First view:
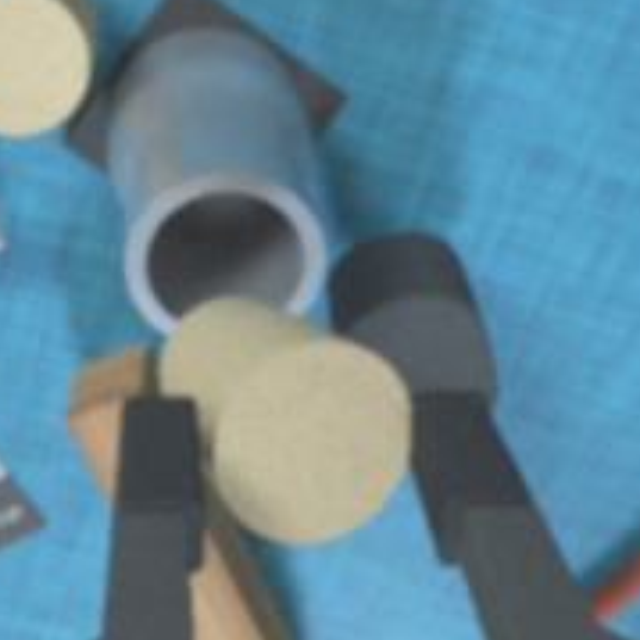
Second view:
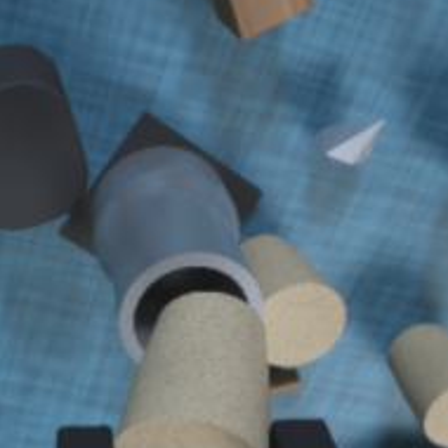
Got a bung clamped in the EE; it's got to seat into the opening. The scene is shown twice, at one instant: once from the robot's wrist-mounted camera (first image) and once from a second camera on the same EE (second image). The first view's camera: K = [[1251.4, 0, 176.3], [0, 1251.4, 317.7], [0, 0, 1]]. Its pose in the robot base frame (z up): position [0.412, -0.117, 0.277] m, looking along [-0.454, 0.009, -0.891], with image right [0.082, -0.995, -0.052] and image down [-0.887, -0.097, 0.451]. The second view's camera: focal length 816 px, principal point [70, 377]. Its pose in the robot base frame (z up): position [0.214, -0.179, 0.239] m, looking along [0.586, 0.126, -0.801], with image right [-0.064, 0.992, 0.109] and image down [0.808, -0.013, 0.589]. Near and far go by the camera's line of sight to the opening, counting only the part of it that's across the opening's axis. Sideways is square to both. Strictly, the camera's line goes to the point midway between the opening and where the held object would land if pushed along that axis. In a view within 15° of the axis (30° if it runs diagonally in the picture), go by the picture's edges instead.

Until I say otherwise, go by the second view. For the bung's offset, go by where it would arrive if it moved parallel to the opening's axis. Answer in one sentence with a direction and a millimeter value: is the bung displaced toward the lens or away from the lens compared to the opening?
It is displaced 7.5 mm toward the lens.
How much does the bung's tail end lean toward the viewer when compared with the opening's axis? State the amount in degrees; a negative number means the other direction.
-9
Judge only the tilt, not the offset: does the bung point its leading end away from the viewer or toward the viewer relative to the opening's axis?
Toward
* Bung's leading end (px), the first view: [228, 366]
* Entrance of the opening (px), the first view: [225, 264]
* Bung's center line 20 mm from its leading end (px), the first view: [270, 404]
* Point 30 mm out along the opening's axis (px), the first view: [237, 353]
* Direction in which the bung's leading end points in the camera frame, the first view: [-0.29, -0.26, 0.92]
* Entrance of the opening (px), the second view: [191, 319]
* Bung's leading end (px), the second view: [210, 333]
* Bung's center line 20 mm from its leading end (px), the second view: [199, 400]
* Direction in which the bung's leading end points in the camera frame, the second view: [0.23, -0.72, 0.65]
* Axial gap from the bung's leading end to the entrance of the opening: 21.1 mm
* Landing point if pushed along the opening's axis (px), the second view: [196, 289]
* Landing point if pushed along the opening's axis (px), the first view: [220, 304]
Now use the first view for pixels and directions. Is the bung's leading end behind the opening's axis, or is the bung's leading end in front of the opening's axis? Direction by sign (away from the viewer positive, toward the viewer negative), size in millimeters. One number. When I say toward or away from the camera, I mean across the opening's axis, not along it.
8.0
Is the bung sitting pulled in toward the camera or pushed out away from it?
Pushed out away from the camera, 8.0 mm.
